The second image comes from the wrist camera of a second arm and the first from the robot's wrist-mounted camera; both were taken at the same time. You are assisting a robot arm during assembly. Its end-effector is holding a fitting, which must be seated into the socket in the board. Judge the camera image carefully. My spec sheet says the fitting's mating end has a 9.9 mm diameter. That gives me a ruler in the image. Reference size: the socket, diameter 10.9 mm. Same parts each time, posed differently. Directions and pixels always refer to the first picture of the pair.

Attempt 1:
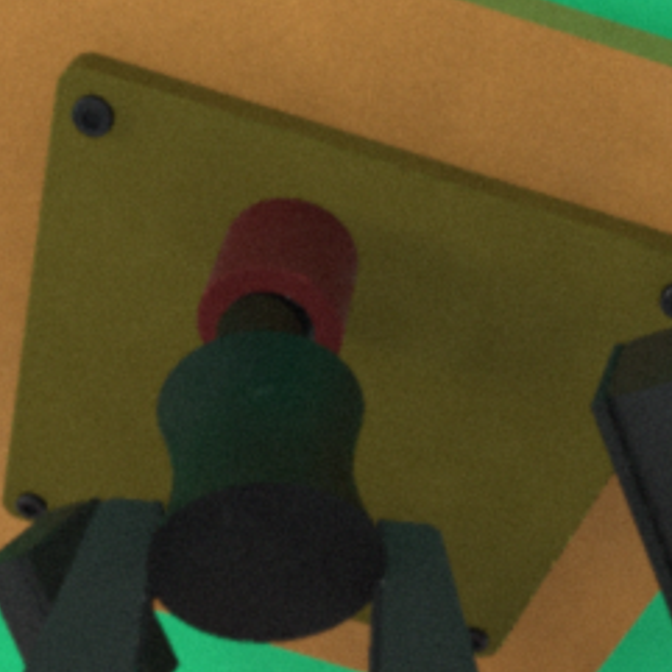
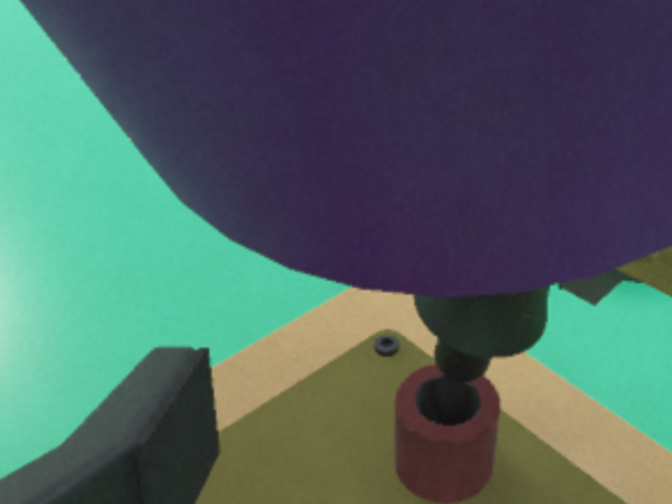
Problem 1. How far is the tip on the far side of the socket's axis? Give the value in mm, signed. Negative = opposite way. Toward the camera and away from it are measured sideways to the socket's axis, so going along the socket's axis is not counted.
-4.2

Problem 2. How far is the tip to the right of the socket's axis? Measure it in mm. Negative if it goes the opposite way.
-1.5
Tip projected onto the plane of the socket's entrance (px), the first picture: [265, 300]

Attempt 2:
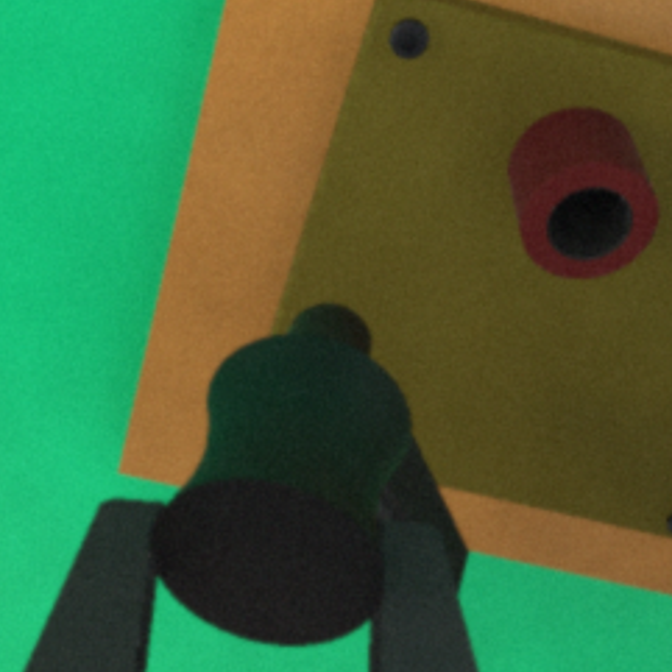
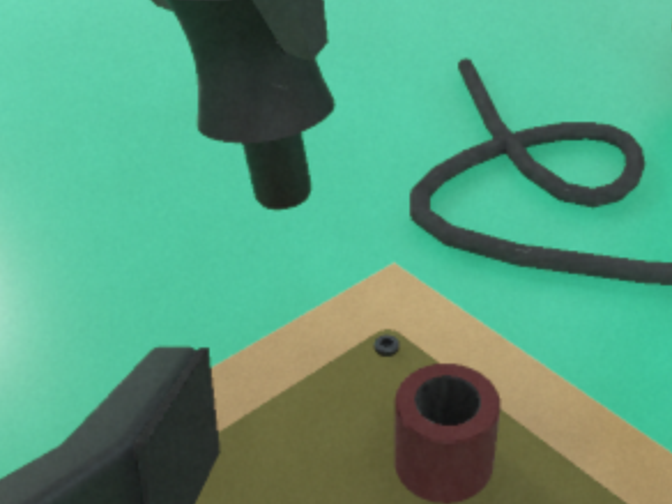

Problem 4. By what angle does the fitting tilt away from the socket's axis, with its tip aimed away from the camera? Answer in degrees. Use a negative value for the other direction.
2.4

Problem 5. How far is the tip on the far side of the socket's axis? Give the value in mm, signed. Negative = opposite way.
-9.1

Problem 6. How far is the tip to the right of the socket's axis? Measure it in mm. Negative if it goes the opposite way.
-33.4
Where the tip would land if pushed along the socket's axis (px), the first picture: [335, 208]

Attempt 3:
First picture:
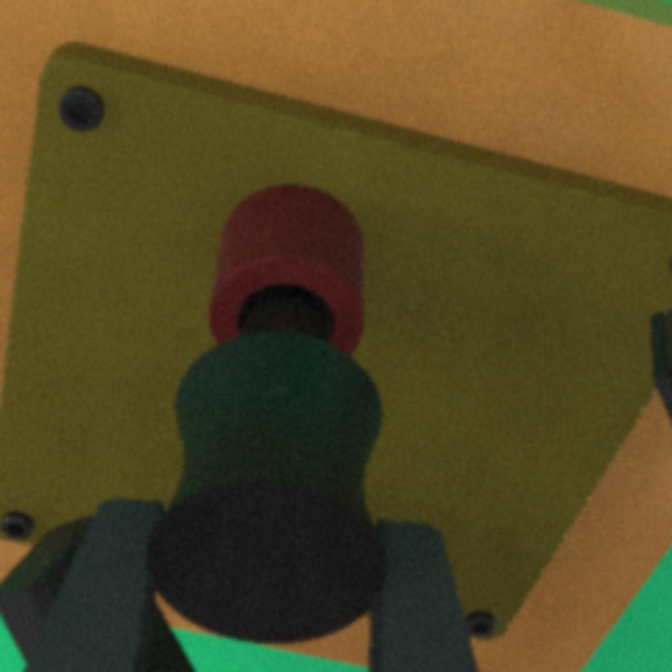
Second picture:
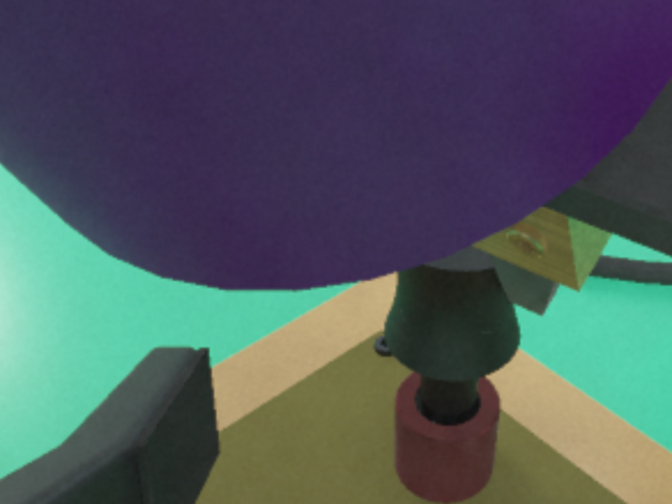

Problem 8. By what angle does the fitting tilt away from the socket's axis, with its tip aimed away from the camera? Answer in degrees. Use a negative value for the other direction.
0.0

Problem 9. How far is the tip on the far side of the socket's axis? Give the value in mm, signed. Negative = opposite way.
0.0

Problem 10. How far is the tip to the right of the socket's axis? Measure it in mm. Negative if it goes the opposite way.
0.0
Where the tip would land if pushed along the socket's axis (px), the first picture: [285, 323]

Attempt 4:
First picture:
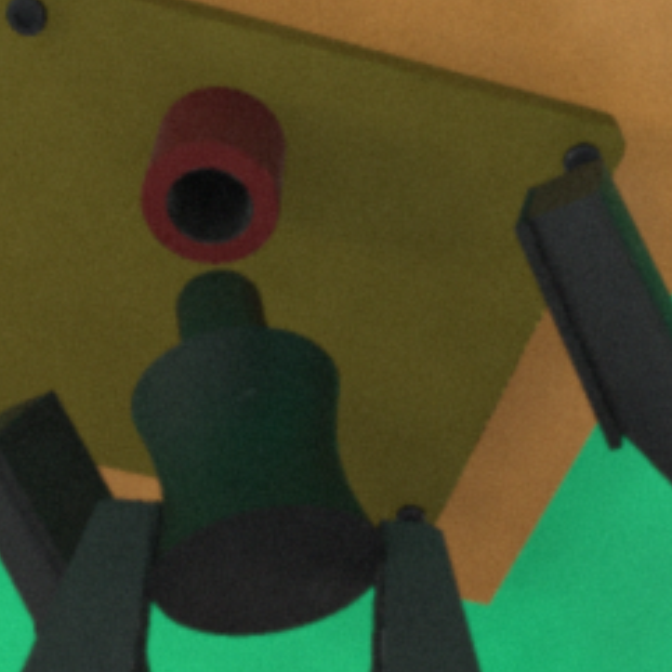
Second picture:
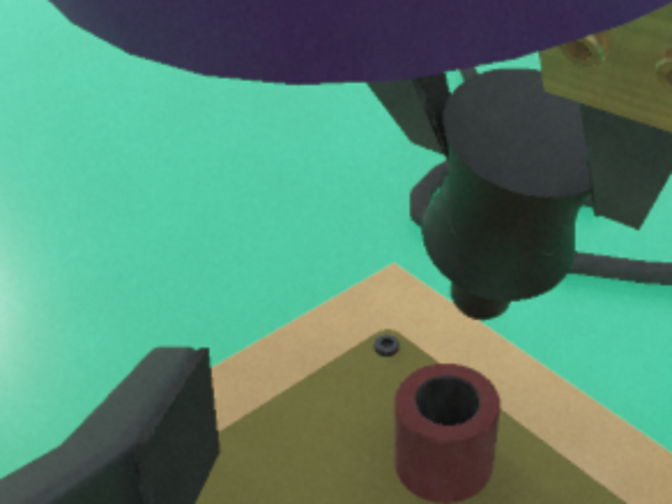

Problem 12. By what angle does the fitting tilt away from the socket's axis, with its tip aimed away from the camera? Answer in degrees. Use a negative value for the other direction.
-7.2

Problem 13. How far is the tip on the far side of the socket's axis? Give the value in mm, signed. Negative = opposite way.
-2.7

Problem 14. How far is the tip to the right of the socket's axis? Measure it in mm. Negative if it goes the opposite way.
2.8
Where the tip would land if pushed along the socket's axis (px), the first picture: [234, 192]
